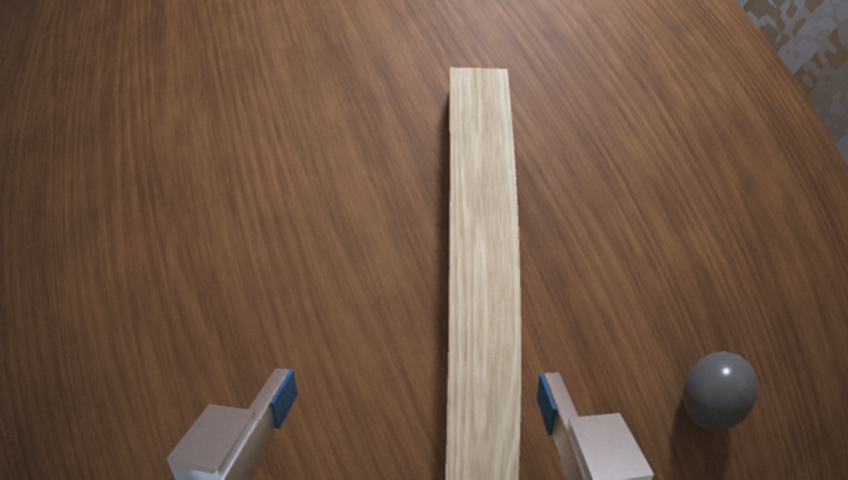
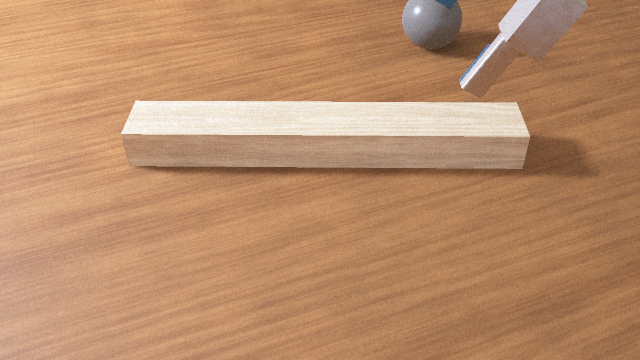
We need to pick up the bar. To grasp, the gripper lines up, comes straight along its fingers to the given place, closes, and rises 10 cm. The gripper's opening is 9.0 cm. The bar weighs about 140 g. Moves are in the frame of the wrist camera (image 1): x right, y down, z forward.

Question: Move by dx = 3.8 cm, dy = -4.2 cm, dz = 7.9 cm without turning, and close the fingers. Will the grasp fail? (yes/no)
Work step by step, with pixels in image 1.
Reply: Open fingertips: (405, 261) and (570, 261)
Their height above the table: 2.9 cm
Way in: clear.
Between the pads: nothing. They close 0.2 cm short of it.
Answer: yes
